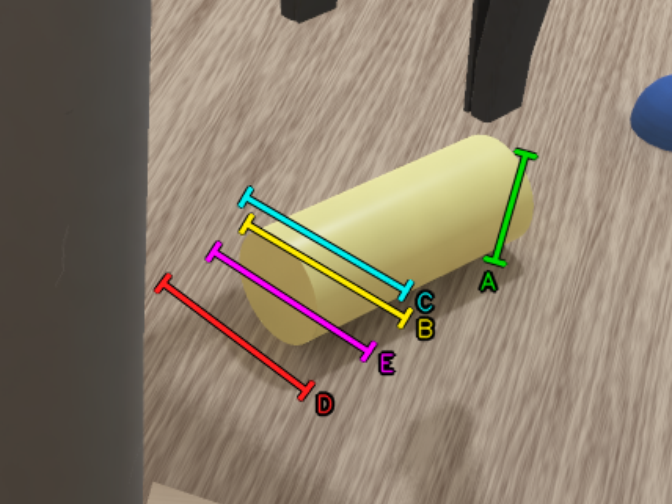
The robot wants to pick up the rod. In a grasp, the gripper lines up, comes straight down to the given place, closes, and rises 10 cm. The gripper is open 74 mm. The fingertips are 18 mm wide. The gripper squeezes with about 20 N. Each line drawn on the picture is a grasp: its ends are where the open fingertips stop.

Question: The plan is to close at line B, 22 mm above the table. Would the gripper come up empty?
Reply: No
